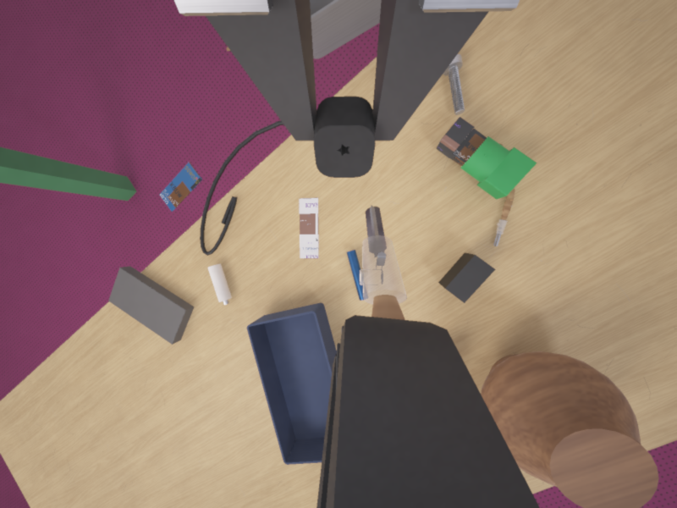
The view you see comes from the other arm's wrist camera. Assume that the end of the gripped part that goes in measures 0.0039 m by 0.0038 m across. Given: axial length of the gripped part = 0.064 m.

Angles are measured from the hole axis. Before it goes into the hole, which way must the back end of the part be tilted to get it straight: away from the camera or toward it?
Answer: The back end must be tilted 15.7° away from the camera.
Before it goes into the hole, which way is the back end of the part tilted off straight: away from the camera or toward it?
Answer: The back end is tilted 15.7° toward the camera.
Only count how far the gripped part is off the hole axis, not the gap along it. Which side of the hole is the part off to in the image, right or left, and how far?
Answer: Right, 7.9 mm
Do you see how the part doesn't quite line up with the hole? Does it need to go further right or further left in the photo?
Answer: It needs to go further left.
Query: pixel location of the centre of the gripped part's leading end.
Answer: x=372, y=208
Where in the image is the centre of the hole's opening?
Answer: x=344, y=150
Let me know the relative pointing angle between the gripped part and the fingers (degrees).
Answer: 4.0 degrees
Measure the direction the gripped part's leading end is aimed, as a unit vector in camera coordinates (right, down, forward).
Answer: [0.02, -0.71, 0.71]
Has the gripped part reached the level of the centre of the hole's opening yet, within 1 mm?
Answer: no
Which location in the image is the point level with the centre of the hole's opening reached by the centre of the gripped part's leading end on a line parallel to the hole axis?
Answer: x=368, y=150
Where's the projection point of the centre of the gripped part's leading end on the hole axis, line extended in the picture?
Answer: x=343, y=208
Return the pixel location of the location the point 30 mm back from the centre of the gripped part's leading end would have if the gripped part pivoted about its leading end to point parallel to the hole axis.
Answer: x=380, y=319
